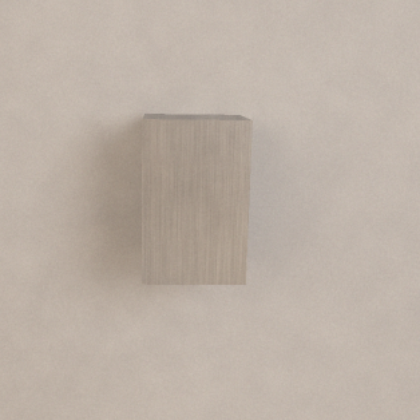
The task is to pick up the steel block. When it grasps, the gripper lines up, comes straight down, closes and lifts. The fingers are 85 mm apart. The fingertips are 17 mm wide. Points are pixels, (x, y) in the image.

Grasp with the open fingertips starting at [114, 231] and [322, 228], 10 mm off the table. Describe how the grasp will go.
It's held firmly, and lifts cleanly.
